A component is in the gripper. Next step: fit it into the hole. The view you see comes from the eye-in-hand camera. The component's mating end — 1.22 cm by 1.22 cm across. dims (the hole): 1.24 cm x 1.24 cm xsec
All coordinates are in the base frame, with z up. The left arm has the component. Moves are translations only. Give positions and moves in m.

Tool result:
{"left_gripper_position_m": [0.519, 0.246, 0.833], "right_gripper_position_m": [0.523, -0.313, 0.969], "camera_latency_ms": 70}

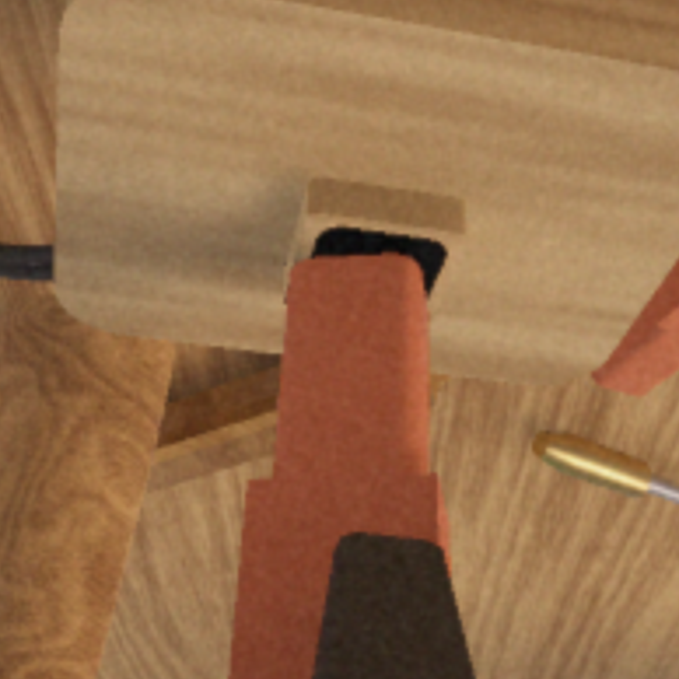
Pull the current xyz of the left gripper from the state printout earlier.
[0.519, 0.246, 0.833]
